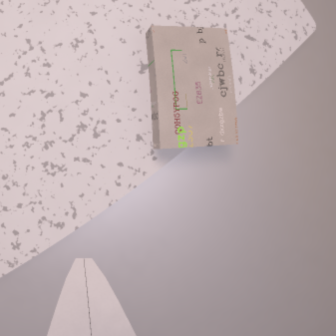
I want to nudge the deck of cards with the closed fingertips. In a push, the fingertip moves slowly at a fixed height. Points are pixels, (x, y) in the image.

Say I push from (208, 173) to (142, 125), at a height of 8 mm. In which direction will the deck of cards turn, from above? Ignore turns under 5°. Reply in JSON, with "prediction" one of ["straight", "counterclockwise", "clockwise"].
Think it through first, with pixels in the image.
In the image, it goes mostly left.
The center of mass is at (192, 86).
The push's line passes below the center of mass.
Pushing left, below the center of mass, turns it clockwise.
Answer: {"prediction": "clockwise"}
